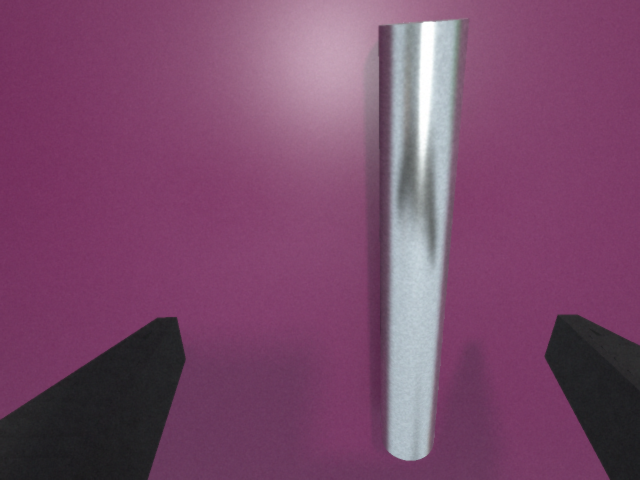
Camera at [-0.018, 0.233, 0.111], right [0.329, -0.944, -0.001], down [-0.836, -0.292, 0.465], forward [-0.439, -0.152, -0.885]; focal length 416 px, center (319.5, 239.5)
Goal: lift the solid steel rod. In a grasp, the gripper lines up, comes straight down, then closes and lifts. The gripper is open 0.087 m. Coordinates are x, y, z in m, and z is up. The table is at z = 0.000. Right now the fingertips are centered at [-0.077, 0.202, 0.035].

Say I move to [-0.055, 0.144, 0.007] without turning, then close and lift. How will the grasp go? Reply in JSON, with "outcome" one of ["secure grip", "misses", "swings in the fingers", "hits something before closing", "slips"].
{"outcome": "hits something before closing"}

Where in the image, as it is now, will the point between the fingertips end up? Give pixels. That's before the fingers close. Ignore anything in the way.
[565, 269]

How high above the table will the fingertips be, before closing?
0.007 m
